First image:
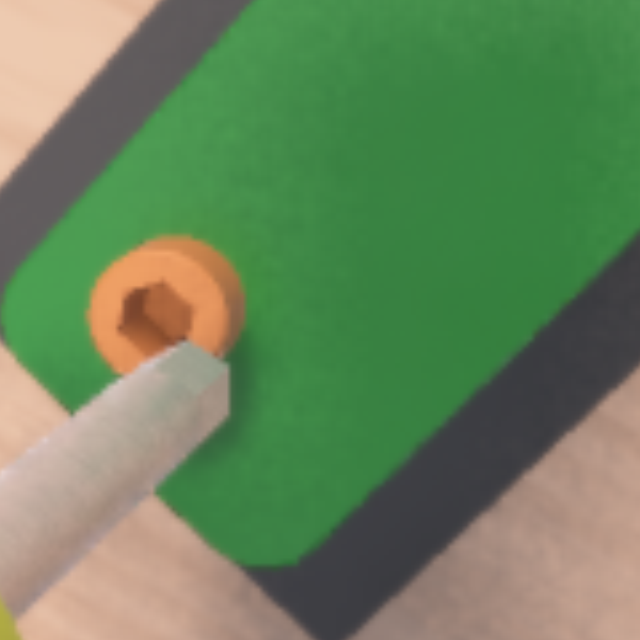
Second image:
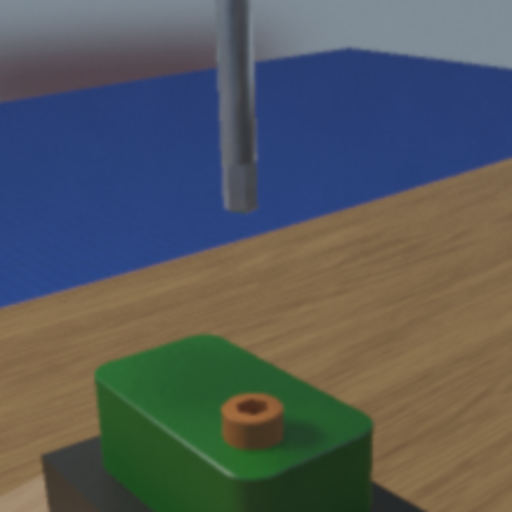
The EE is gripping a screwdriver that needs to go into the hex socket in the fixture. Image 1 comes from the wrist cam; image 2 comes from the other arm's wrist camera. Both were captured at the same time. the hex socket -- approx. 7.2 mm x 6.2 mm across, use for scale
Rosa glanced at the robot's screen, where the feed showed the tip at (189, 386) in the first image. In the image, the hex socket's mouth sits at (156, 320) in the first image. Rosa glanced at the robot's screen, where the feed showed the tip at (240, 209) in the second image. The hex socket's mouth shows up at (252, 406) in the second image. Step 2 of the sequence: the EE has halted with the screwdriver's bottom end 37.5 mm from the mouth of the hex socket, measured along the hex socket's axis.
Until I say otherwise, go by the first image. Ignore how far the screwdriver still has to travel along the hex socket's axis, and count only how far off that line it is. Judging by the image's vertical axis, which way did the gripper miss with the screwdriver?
Up
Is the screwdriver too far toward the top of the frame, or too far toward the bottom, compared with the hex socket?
Too far toward the top
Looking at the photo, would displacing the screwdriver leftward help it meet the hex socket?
Yes
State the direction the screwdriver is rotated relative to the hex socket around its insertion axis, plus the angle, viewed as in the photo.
counterclockwise, 11.4°
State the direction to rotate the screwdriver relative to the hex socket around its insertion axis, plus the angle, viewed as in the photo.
clockwise, 11.4°
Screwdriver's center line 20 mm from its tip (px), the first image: (106, 458)
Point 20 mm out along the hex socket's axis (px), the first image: (86, 372)
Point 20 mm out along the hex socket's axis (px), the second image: (249, 316)
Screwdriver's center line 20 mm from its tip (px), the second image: (237, 110)
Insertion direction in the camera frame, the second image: [0.04, 0.97, 0.22]
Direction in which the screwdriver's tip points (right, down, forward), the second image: [0.04, 0.97, 0.22]
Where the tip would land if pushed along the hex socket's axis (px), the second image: (246, 376)
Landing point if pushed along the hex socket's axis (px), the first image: (308, 282)
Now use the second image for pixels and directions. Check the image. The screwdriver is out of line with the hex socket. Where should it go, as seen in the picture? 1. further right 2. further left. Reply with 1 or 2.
1
